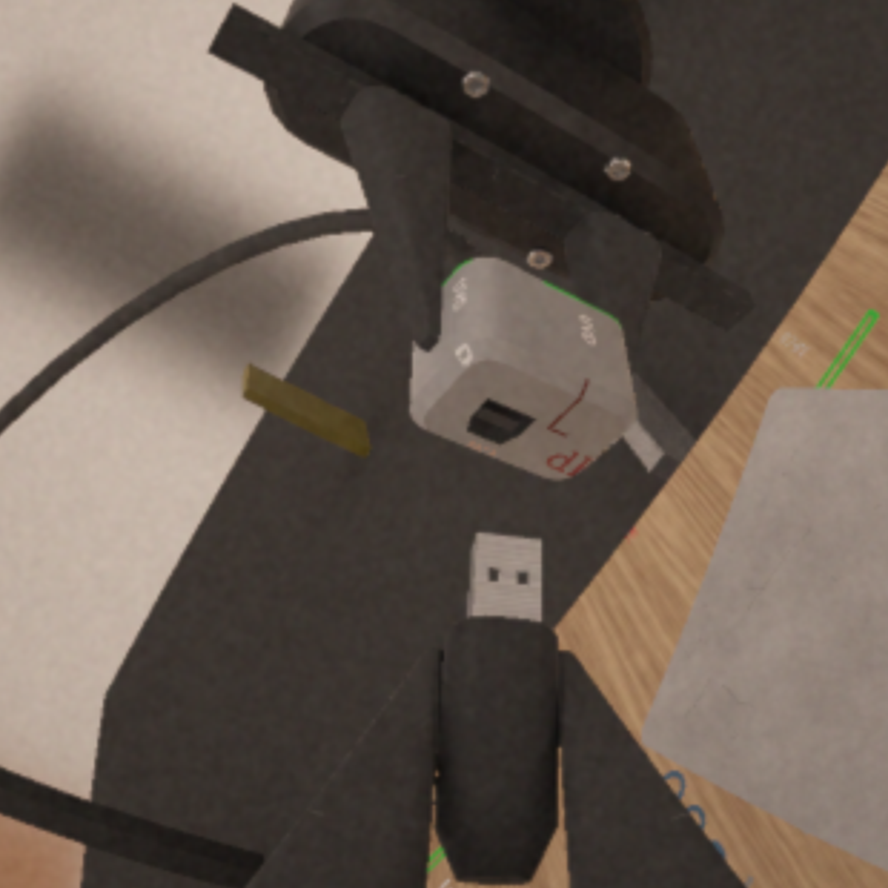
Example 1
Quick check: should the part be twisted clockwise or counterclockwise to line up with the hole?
clockwise
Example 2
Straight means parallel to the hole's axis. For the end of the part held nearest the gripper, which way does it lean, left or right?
left
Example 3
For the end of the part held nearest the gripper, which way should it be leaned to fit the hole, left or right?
right
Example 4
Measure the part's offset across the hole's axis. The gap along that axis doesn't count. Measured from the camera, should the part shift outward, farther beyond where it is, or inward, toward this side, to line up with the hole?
Outward
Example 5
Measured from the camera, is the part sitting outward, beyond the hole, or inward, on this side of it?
Inward
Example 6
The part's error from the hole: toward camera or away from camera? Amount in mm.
Toward camera, 2.2 mm.
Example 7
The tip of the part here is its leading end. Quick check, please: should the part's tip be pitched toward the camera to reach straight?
No
